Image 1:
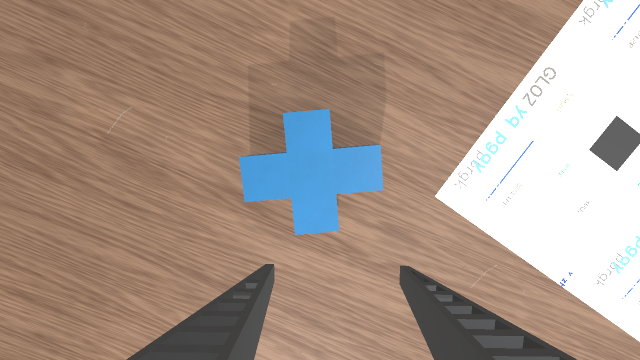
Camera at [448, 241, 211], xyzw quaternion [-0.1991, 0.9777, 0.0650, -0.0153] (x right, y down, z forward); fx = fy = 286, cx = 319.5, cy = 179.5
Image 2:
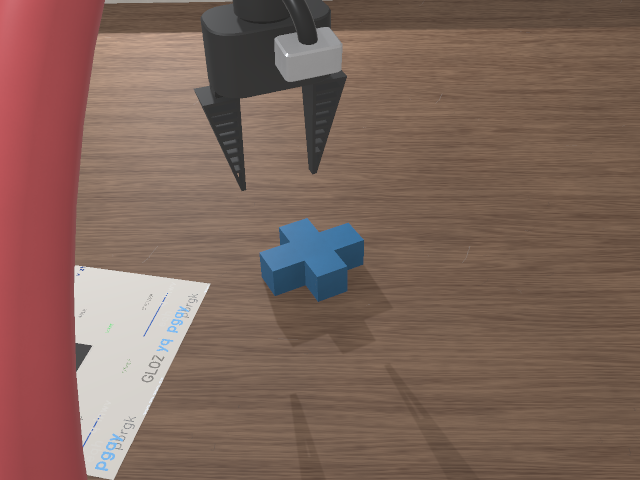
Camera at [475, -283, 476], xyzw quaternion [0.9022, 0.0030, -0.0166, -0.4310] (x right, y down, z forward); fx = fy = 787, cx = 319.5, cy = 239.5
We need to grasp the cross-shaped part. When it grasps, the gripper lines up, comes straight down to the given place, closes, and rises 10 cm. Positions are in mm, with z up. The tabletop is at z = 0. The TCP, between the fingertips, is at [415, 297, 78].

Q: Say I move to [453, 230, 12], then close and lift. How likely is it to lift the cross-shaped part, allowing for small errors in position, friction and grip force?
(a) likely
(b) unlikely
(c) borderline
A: a

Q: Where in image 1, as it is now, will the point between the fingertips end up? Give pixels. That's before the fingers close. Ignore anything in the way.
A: [318, 123]
